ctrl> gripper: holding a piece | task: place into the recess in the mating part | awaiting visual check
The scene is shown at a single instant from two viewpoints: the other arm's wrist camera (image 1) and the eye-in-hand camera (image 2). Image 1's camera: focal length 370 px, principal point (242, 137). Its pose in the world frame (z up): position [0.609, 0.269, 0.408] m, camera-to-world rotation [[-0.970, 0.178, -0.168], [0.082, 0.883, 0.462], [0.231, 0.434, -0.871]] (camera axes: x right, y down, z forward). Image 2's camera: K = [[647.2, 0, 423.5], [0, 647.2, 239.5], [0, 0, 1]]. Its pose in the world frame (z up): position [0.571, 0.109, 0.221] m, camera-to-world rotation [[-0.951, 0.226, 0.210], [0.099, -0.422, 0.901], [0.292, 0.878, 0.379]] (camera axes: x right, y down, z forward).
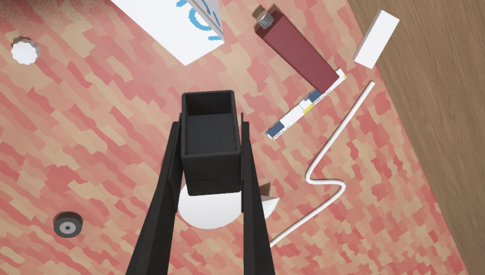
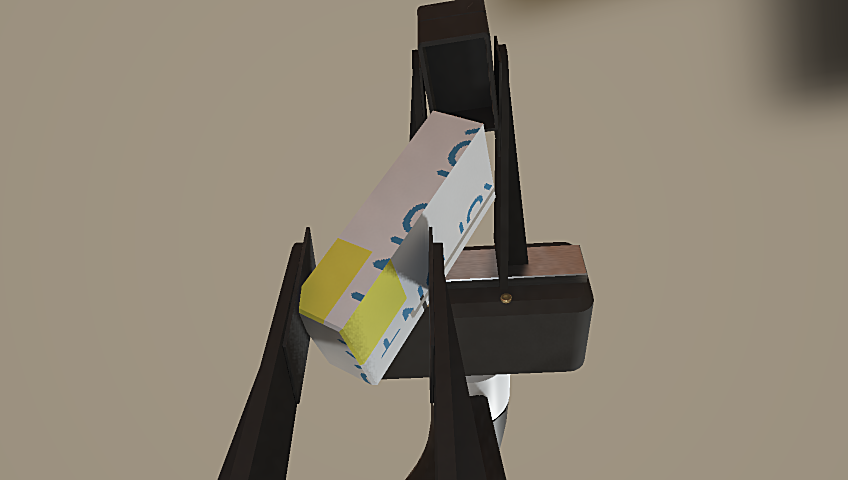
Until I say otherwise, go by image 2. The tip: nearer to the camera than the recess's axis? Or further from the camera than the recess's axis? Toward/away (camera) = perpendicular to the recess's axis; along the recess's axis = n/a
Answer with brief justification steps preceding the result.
Image 2: tip at (467, 154), recess at (460, 89)
Image 1: tip at (202, 24), recess at (209, 120)
Let g be the gap along the axis, d the offset away from image 2's camera, and s the offset to the right in image 2
s ≈ 0.1 mm
In image 2 it looks 18.7 mm out along the axis: 0.53 g + 0.85 d = 18.7
In image 1 it looks 33.7 mm out along the axis: 0.71 g - 0.71 d - 0.04 s = 33.7
Solving: g = 42.8 mm, d = -4.7 mm
Final answer: Nearer
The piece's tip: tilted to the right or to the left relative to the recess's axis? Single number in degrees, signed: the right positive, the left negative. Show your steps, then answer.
Tip at (467, 154)
50 mm back along its center line: (376, 286)
If it were straight, that would be at (479, 281)
The difference has a component of 106.1 px to the left
At about 3.96 px/mm, that's 106.1 / 3.96 = 26.8 mm
Its tail end leans asin(26.8 / 50) = 32° that way, so its tip points to the right
Final answer: 32
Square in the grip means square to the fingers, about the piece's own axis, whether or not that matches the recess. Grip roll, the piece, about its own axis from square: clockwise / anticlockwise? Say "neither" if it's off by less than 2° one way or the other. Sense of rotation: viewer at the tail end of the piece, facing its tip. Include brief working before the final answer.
Across its tip, its midline runs from (446, 148) to (488, 160)
Square in the fingers, that would run from (445, 144) to (488, 164)
So it's rolled about 13° anticlockwise
Final answer: Anticlockwise
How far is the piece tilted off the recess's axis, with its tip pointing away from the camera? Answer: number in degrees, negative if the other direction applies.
-11
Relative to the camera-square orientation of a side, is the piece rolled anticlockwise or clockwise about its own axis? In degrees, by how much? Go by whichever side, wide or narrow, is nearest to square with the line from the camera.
30° anticlockwise
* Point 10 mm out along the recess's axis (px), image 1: (208, 103)
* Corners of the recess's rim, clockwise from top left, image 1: (185, 94), (230, 91), (237, 151), (184, 154)
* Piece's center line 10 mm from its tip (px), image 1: (184, 5)
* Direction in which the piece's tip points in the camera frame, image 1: [0.52, 0.42, 0.75]
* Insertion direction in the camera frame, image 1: [-0.01, 0.67, 0.74]
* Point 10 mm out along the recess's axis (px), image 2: (462, 105)
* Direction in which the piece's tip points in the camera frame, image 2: [0.50, -0.75, 0.43]
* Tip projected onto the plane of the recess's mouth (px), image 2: (459, 77)
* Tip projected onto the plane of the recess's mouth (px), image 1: (209, 112)
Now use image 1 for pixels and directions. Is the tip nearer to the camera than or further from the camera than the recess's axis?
Further
